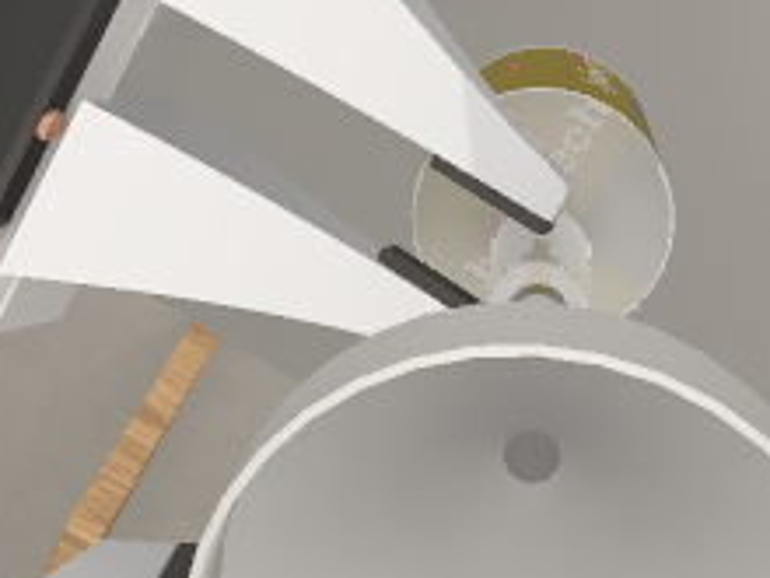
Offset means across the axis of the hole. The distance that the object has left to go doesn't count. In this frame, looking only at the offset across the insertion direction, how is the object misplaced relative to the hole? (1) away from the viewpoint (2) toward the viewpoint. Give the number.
2
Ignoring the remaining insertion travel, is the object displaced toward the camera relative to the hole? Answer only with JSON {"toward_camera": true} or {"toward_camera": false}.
{"toward_camera": true}
